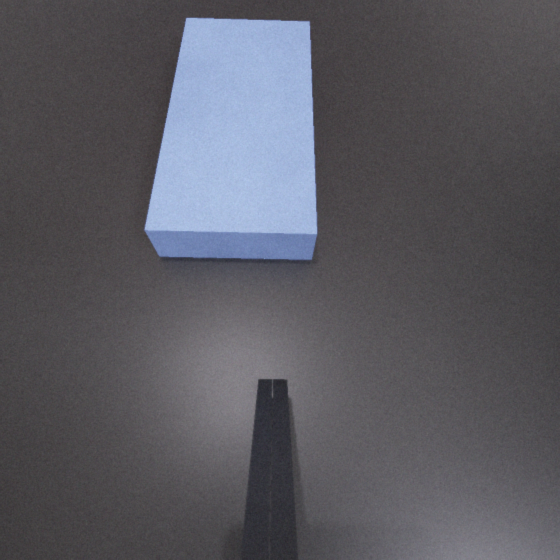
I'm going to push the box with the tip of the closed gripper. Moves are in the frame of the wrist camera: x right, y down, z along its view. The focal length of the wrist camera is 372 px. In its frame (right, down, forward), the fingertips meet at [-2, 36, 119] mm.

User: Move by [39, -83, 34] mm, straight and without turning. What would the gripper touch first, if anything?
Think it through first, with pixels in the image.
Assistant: Path of the gripper's tip: [272, 392] to [368, 166]
Height above the table: 15 mm to 20 mm
Nothing is in the way.
Answer: Nothing

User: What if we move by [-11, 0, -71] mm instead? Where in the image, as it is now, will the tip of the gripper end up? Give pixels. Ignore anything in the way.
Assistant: [178, 559]

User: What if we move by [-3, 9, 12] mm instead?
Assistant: [263, 409]

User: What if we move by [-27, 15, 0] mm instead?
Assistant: [189, 439]
